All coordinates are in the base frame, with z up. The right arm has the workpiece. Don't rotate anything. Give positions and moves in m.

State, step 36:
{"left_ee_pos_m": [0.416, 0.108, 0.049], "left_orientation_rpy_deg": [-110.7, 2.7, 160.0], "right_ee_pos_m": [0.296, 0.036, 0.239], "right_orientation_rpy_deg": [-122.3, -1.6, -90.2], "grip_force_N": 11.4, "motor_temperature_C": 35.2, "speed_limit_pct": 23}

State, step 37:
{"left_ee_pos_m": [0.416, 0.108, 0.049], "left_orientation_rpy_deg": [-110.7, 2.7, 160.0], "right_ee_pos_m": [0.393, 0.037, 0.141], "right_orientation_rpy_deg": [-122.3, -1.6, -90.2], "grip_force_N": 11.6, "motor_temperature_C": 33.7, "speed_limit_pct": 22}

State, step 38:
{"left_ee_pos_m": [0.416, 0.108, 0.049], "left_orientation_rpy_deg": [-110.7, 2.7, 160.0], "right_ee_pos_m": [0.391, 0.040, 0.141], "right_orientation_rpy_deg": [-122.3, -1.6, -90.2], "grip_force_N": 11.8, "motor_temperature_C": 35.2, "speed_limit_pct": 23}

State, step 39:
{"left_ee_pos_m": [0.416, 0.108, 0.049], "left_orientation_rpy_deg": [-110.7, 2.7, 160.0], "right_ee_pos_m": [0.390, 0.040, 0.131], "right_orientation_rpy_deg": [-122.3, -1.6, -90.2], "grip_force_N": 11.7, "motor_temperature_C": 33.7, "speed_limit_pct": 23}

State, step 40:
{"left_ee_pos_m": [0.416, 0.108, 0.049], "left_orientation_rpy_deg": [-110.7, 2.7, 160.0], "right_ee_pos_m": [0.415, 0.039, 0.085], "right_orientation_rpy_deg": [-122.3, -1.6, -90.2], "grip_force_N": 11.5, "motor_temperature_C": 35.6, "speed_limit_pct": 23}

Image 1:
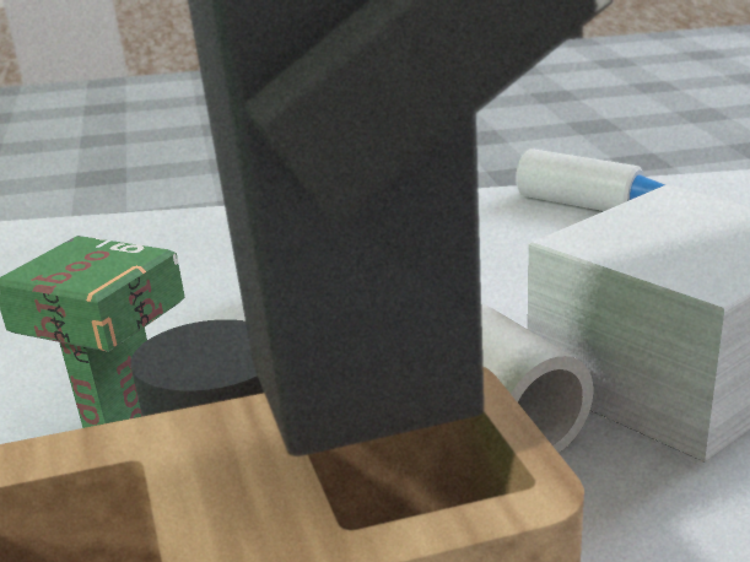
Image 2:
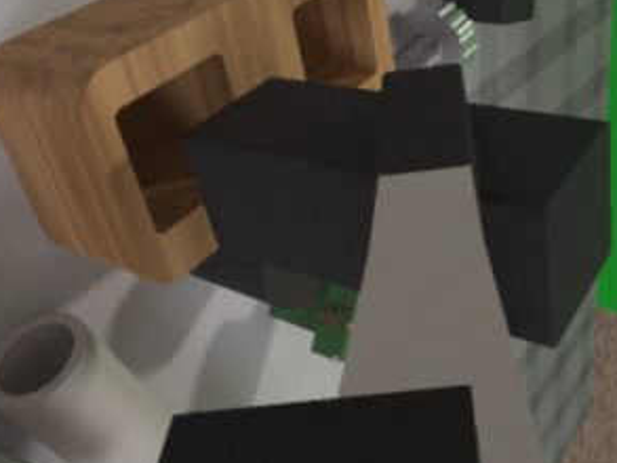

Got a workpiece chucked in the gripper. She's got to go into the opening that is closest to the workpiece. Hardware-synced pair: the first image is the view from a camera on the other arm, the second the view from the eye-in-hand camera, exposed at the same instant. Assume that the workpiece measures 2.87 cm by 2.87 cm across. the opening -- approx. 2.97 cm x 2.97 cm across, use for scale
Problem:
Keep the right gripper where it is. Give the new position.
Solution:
[0.415, 0.039, 0.085]
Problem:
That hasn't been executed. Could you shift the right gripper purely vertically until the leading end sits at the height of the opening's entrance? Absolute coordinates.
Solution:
[0.415, 0.039, 0.075]
